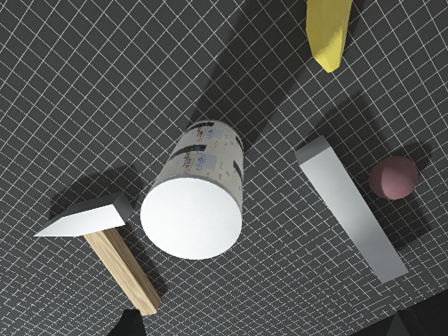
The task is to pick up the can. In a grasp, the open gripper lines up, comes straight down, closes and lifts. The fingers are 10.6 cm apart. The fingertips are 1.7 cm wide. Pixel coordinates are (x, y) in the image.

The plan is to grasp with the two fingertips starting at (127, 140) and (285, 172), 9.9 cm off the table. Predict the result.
It slips out as the fingers close.
